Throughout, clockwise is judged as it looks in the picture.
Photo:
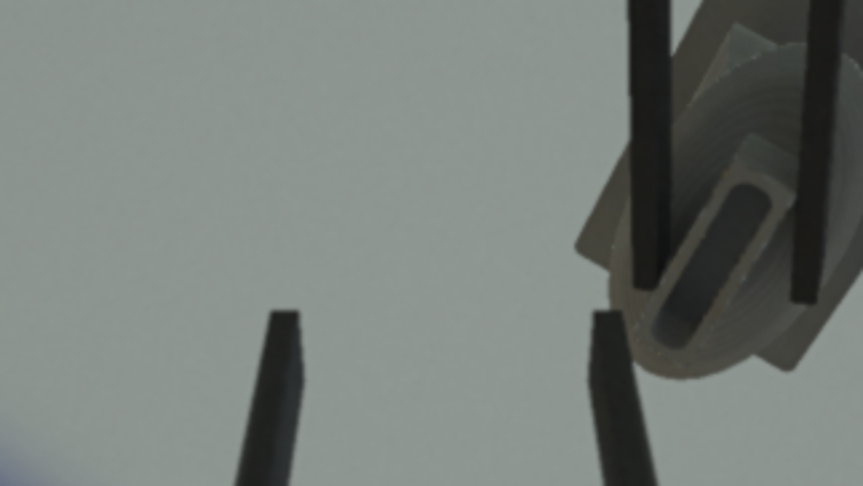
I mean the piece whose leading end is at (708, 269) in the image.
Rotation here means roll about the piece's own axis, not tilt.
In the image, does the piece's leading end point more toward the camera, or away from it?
toward

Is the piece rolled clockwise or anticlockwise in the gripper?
clockwise
